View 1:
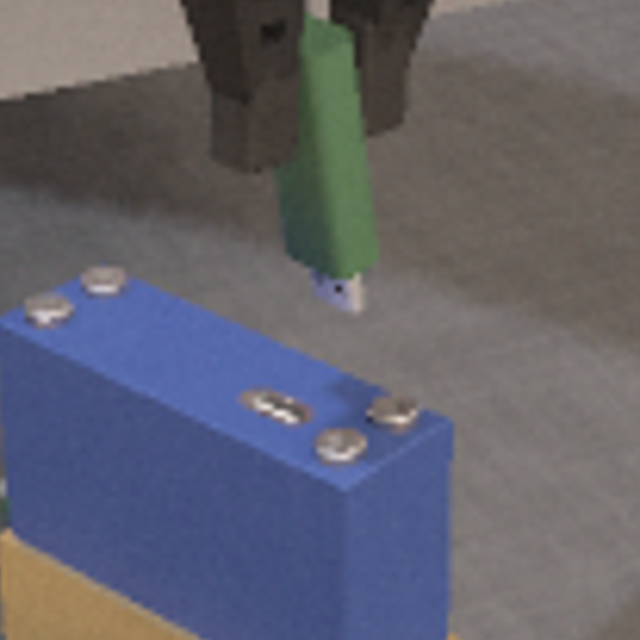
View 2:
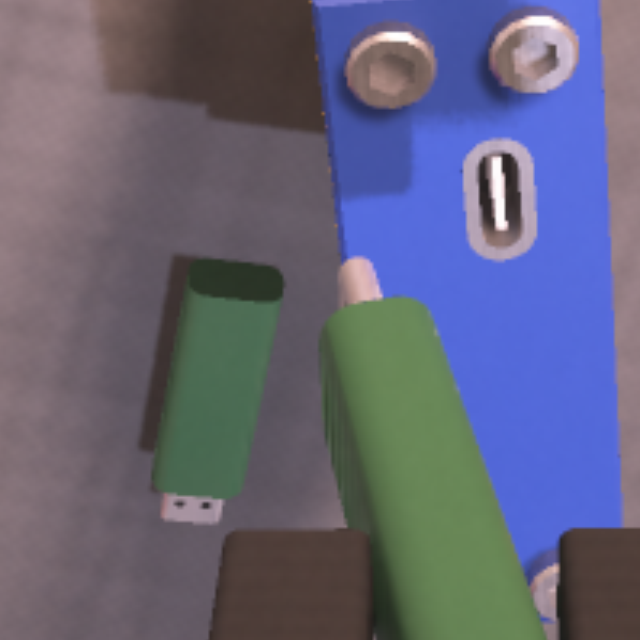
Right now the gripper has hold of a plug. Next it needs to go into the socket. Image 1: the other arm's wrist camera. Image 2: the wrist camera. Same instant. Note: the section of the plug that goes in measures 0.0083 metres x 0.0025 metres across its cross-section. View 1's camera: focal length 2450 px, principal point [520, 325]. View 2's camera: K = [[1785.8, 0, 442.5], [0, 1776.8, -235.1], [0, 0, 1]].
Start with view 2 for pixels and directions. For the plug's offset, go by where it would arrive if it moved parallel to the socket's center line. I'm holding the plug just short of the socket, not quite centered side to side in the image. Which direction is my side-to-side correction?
Rightward.
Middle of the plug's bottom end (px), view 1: [339, 300]
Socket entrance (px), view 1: [277, 406]
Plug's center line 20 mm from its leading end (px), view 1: [320, 171]
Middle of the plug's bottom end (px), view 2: [356, 303]
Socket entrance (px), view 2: [500, 199]
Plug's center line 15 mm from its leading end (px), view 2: [401, 454]
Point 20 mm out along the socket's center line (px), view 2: [533, 380]
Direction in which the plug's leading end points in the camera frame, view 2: [-0.23, -0.36, 0.90]
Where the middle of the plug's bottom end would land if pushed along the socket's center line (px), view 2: [351, 208]
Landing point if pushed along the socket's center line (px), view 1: [339, 373]

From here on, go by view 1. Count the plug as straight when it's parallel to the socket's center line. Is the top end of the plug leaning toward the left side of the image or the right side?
Left side

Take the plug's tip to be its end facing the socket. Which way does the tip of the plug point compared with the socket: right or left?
Right

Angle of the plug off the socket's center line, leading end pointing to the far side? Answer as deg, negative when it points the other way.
+6

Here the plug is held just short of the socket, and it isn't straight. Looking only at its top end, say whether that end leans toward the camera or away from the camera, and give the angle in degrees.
Toward the camera, 6°
